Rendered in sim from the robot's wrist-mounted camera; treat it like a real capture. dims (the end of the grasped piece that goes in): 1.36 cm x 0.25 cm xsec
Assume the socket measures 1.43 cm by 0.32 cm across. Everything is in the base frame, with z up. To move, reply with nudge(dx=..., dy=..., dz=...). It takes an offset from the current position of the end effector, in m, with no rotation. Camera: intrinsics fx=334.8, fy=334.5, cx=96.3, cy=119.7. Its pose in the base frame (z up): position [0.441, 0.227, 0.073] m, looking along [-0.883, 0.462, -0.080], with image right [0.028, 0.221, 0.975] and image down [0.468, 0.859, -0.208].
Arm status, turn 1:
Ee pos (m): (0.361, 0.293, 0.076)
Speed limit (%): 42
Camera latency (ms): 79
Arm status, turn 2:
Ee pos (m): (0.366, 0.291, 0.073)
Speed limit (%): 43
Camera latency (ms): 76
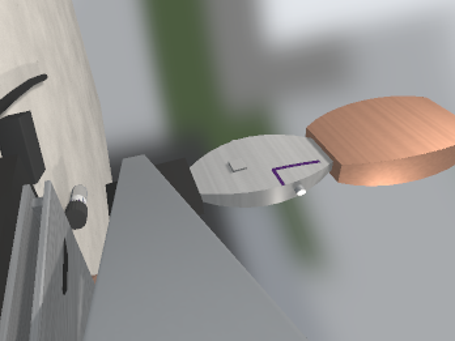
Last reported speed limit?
43%
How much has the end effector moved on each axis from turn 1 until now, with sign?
(0.005, -0.002, -0.003)
